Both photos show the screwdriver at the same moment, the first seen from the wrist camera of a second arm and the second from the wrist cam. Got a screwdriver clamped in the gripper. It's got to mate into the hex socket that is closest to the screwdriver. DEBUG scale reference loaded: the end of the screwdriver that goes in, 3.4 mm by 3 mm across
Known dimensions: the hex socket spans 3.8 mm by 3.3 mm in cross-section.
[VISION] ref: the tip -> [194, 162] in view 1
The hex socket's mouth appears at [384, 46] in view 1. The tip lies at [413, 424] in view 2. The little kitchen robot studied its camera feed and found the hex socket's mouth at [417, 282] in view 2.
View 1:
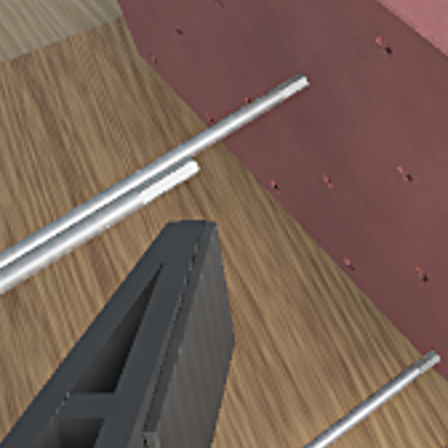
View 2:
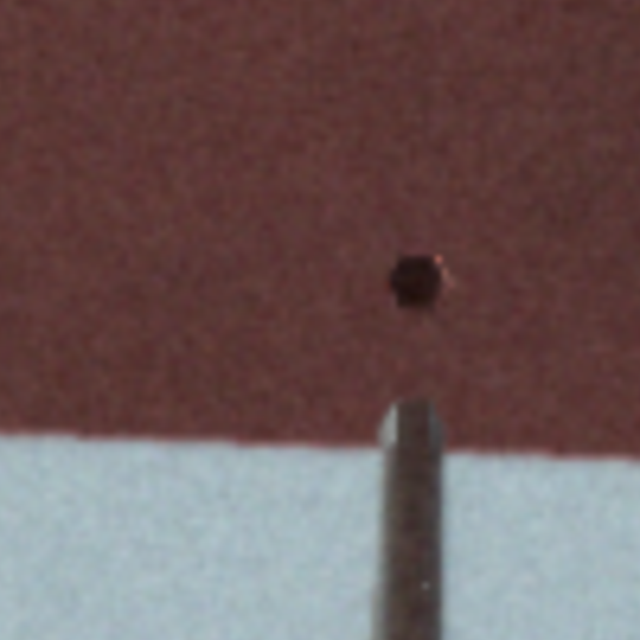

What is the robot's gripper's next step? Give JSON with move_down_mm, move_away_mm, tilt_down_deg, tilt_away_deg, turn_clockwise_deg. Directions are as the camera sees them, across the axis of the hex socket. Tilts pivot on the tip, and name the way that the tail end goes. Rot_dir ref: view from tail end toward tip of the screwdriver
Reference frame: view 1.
{"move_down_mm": 0.0, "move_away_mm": 0.0, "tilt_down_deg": 0, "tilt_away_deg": 0, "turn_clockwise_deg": 0}
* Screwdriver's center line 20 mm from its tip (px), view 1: [81, 231]
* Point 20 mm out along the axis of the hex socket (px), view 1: [288, 104]
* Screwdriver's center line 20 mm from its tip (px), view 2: [410, 517]
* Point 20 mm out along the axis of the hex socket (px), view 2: [415, 352]
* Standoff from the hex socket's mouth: 38.2 mm
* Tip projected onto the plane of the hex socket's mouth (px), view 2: [417, 282]
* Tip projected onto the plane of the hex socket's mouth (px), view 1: [384, 46]
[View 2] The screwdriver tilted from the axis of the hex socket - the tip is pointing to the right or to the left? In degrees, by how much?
0.0 degrees
